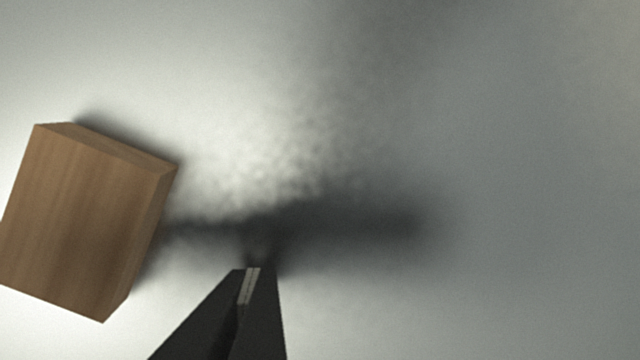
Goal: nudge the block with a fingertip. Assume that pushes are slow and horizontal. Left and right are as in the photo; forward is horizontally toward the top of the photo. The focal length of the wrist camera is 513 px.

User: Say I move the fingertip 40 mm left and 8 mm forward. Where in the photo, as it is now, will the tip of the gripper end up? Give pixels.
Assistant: [100, 250]

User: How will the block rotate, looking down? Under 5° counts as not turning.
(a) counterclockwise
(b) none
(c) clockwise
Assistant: c

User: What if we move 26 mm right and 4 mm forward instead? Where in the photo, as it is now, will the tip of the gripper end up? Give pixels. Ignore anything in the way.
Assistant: [352, 264]

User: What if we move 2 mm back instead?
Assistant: [254, 289]

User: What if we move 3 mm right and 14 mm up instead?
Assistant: [261, 300]
